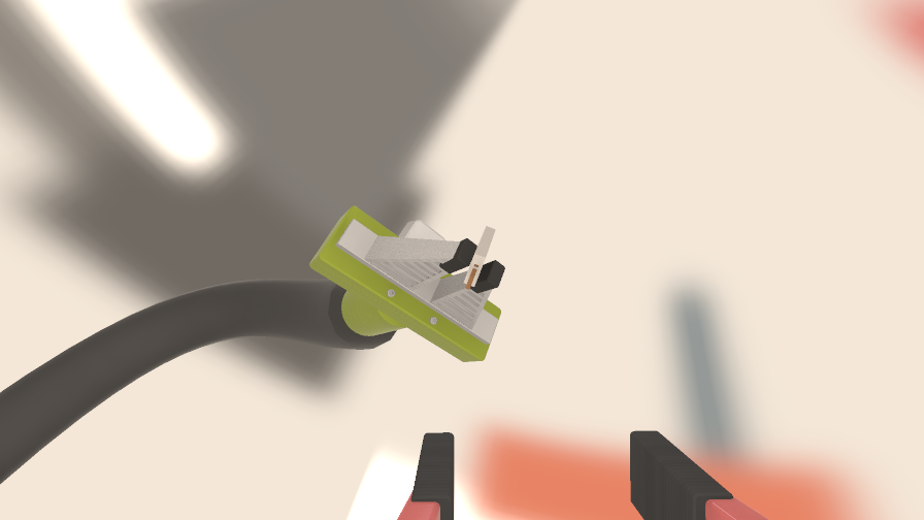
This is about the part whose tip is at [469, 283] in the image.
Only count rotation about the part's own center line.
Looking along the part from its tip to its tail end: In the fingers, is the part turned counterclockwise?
yes
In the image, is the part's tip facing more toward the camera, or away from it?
toward
